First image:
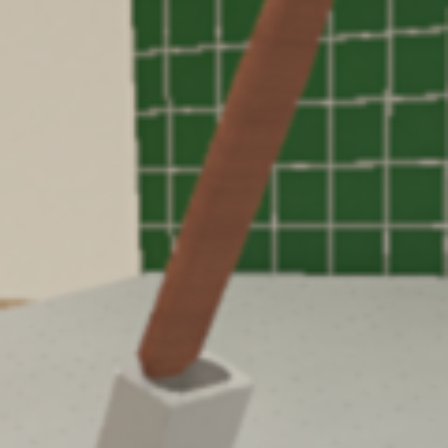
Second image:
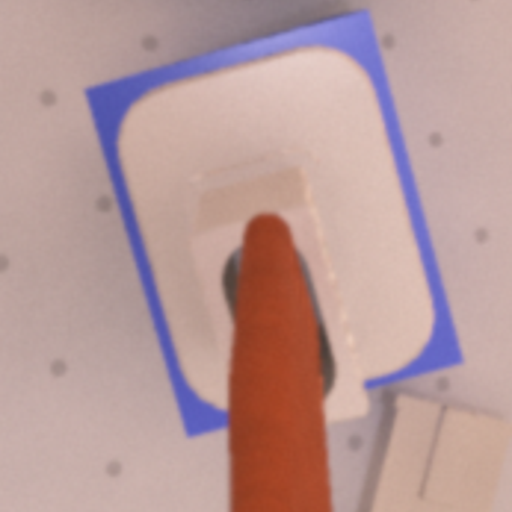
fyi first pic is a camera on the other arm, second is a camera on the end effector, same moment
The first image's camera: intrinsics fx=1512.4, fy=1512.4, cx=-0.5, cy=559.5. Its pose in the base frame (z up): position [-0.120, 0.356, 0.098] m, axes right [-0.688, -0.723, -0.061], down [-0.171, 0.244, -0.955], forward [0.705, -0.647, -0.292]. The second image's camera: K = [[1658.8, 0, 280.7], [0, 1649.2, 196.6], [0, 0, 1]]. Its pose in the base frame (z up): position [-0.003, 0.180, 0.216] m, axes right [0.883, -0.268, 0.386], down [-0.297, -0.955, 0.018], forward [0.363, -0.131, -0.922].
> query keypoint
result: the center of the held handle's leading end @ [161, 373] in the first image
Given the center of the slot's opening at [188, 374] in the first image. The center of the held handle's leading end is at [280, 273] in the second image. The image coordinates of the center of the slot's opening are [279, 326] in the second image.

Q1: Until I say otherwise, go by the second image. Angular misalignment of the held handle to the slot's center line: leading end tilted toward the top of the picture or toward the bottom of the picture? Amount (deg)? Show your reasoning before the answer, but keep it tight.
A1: Leading end at [280, 273]
50 mm back along its center line: [280, 421]
If it were straight, that would be at [288, 384]
The difference has a component of 36.9 px toward the bottom of the picture
At about 12.14 px/mm, that's 36.9 / 12.14 = 3.0 mm
Its rear end leans asin(3.0 / 50) = 3° that way, so its leading end points toward the top of the picture
So: up, 3 deg
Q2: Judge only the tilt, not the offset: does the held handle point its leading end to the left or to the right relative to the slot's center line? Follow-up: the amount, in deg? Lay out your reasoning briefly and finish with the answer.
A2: Leading end at [280, 273]
50 mm back along its center line: [280, 421]
If it were straight, that would be at [288, 384]
The difference has a component of 7.8 px to the left
At about 12.52 px/mm, that's 7.8 / 12.52 = 0.6 mm
Its rear end leans asin(0.6 / 50) = 1° that way, so its leading end points to the right
So: right, 1 deg
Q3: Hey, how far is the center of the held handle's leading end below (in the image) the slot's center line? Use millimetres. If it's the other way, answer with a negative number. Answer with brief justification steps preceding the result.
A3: Leading end at [280, 273], slot at [279, 326]
Gap along the axis ≈ 0.4 mm
Pushed straight in, it lands at [280, 273]
Its miss has a component of 53.2 px toward the top of the picture
Scale that way ≈ 8.88 px/mm
Offset = 53.2 / 8.88 = 6.0 mm
So: -6.0
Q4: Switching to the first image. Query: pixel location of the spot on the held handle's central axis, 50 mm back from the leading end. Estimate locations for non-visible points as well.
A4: [259, 109]
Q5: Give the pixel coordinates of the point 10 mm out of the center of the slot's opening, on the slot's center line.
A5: [203, 326]
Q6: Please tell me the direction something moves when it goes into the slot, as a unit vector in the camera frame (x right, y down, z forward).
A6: [-0.21, 0.81, 0.54]
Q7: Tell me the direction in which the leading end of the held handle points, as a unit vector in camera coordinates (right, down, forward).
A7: [-0.27, 0.81, 0.52]
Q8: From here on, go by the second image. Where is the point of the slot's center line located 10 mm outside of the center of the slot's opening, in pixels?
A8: [280, 346]
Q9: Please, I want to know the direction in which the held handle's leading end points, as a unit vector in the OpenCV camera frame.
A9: [0.00, -0.19, 0.98]
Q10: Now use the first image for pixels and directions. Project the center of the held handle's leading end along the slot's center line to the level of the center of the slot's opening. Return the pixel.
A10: [161, 375]
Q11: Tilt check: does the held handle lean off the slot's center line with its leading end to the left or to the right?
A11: left
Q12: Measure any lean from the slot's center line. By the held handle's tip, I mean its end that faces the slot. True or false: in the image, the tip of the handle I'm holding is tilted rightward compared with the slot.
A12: False
